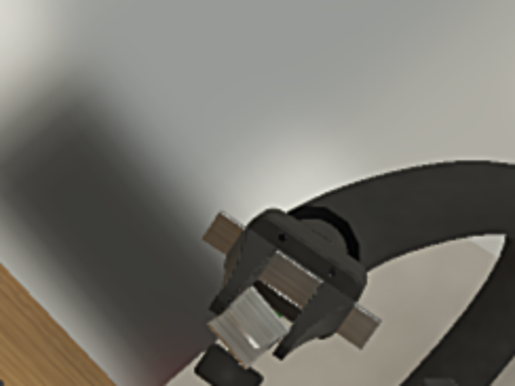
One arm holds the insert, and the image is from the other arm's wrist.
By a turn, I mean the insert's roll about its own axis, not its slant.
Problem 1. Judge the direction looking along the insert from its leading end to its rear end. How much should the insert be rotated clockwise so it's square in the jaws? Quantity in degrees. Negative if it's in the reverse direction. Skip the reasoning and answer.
-14
